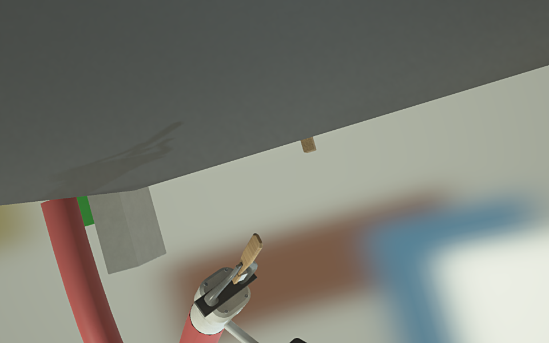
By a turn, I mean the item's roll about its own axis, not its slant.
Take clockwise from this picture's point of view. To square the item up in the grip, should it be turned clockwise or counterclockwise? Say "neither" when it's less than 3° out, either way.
Counterclockwise

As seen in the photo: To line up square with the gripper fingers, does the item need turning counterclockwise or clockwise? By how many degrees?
Counterclockwise, 15°

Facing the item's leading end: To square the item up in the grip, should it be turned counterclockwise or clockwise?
Counterclockwise

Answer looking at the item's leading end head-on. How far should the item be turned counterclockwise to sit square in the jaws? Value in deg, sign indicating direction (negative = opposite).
15
